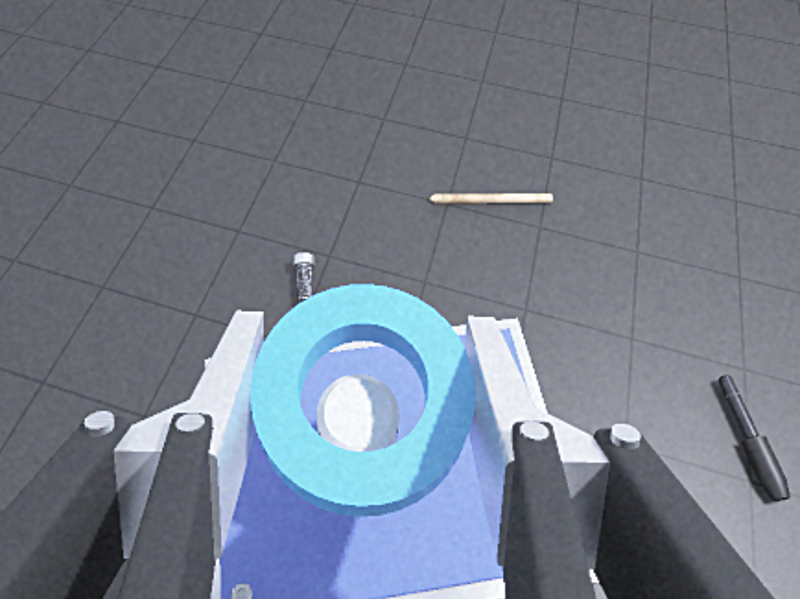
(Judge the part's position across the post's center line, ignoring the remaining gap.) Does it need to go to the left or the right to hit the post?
left
